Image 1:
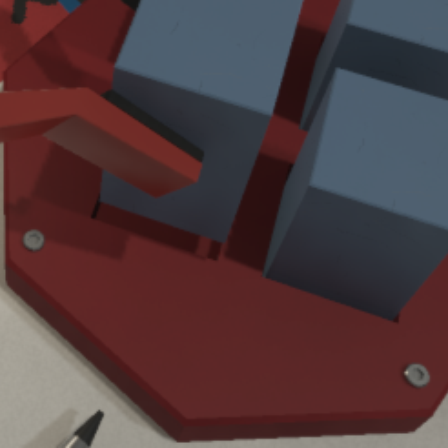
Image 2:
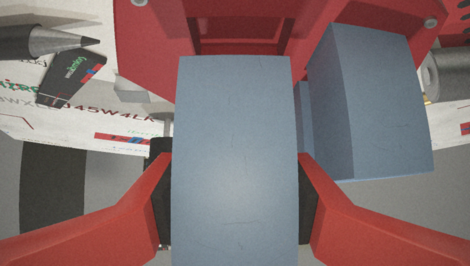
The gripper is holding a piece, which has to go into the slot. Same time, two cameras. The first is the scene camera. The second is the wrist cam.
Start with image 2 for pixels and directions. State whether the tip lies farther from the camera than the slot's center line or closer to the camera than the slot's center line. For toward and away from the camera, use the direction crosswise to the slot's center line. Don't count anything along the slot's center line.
Farther

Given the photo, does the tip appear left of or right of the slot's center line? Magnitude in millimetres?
2 mm left

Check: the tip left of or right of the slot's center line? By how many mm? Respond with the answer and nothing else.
2 mm left
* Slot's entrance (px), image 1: (171, 183)
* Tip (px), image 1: (179, 168)
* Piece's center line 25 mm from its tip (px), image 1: (192, 110)
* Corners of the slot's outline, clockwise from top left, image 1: (130, 112), (249, 150), (217, 261), (90, 217)
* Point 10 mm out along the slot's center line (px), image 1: (176, 162)
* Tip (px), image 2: (234, 78)
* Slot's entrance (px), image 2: (240, 46)
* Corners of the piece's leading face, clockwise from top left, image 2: (179, 55), (289, 55), (273, 95), (195, 95)
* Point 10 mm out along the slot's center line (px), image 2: (240, 73)
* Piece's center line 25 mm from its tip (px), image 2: (234, 159)
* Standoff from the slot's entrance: 11 mm
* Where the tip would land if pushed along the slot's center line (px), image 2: (234, 47)
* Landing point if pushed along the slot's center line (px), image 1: (173, 190)
